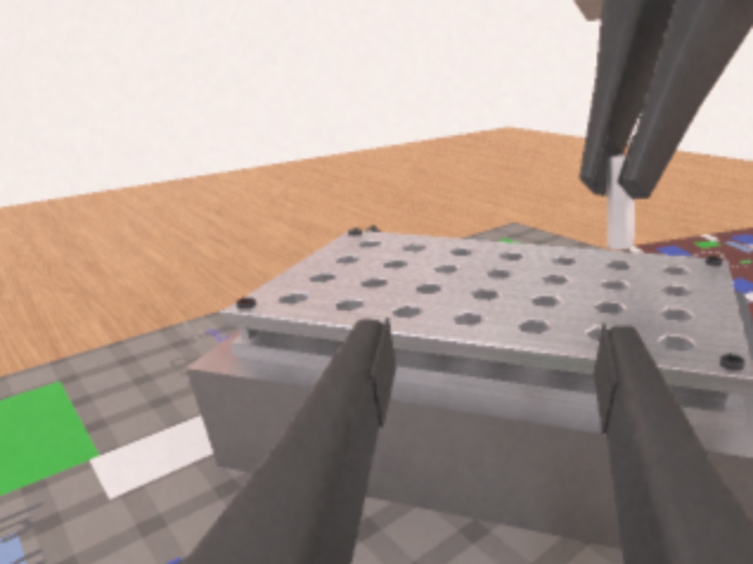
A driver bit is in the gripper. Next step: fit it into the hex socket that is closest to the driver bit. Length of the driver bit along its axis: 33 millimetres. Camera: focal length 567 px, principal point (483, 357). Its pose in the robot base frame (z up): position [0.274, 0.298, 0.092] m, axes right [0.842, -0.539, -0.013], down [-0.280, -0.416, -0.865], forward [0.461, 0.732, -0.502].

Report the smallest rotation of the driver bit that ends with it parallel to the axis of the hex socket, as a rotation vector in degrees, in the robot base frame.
[8, 1, 0]
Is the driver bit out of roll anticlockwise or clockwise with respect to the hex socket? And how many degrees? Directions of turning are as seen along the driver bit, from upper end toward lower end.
Unclear from this view: somewhere between 18° clockwise and 24° anticlockwise. I'd look again from closer, or from another side.
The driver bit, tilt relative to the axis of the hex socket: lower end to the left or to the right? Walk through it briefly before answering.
Lower end at (620, 247)
30 mm back along its center line: (620, 164)
If it were straight, that would be at (629, 165)
The difference has a component of 9.4 px to the left
At about 2.91 px/mm, that's 9.4 / 2.91 = 3.2 mm
Its upper end leans asin(3.2 / 30) = 6° that way, so its lower end points to the right
So: right
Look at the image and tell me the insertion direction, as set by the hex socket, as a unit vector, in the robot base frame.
[0.00, 0.00, -1.00]
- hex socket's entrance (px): (618, 265)
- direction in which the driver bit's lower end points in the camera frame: [0.10, 0.91, 0.40]
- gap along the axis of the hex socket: 6.9 mm
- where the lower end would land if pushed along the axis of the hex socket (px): (618, 264)
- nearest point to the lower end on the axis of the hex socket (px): (620, 247)
